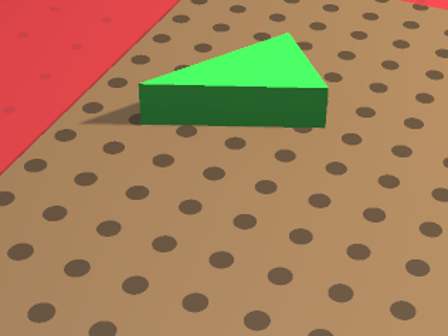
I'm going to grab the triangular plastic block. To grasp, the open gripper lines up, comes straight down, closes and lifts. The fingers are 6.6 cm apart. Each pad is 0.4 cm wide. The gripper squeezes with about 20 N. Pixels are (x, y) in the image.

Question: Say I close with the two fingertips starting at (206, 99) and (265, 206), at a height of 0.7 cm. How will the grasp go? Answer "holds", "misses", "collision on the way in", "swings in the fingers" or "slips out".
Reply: collision on the way in
